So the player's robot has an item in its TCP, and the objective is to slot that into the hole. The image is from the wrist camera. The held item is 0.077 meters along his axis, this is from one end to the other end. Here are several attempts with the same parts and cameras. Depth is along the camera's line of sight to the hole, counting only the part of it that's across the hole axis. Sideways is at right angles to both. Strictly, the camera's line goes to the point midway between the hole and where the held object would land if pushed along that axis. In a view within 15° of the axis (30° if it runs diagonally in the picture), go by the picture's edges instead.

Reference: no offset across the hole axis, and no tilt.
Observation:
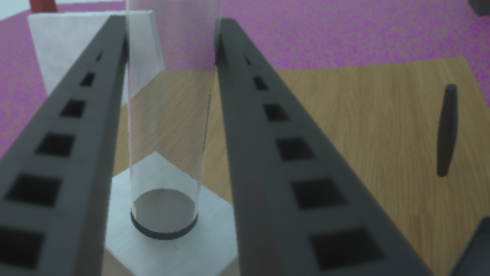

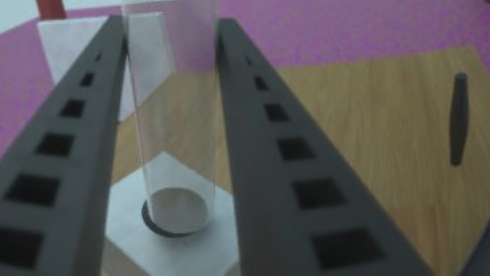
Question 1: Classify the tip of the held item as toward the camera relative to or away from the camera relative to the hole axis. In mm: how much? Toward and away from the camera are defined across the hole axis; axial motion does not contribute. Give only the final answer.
Toward, 2 mm
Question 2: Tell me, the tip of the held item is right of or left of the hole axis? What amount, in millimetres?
Right, 2 mm
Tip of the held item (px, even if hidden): [181, 209]
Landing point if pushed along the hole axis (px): [181, 217]

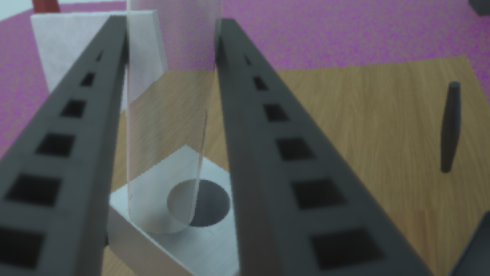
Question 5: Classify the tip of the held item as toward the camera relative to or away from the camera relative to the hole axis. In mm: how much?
Toward, 9 mm
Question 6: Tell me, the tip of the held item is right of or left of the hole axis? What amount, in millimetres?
Left, 11 mm
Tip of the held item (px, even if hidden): [161, 210]
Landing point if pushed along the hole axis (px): [160, 221]

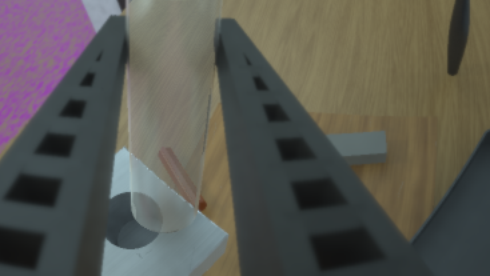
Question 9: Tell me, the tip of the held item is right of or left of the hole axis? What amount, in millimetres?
Right, 11 mm
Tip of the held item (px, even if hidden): [164, 208]
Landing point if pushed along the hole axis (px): [167, 216]

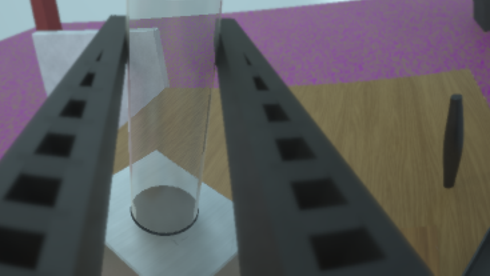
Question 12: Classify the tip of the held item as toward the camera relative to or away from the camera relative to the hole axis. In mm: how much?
0 mm
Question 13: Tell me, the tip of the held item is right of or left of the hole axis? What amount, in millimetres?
0 mm
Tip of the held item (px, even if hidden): [164, 208]
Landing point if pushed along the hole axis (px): [164, 209]
